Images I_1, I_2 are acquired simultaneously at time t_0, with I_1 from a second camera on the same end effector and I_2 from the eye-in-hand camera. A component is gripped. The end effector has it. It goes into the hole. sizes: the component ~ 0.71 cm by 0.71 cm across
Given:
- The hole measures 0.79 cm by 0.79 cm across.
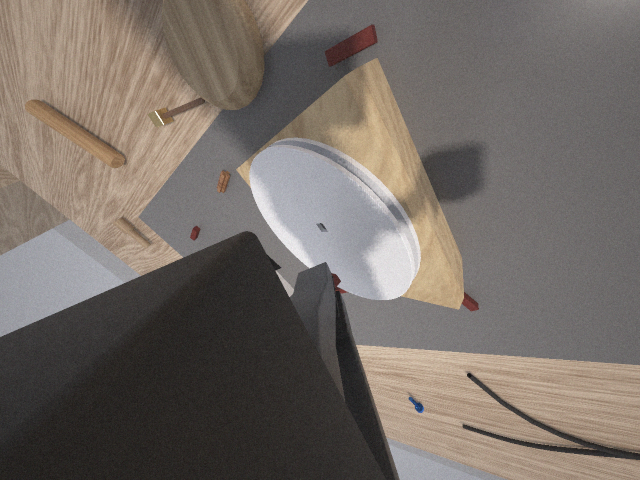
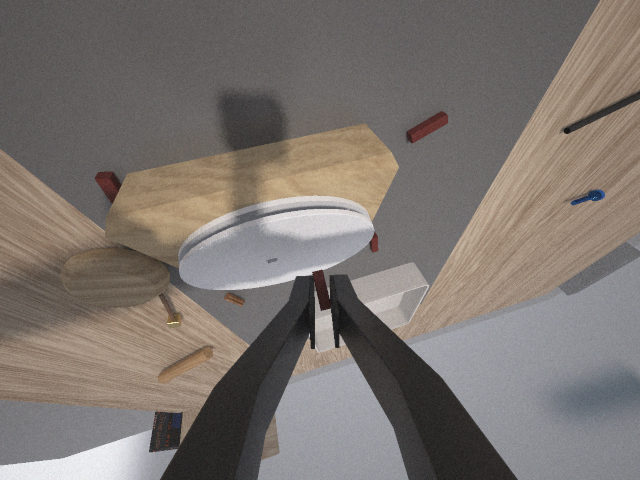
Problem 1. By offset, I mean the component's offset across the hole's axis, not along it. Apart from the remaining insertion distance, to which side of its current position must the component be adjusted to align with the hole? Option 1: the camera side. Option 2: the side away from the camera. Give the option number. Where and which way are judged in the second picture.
2
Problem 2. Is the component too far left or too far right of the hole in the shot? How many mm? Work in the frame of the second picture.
Right, 28.4 mm
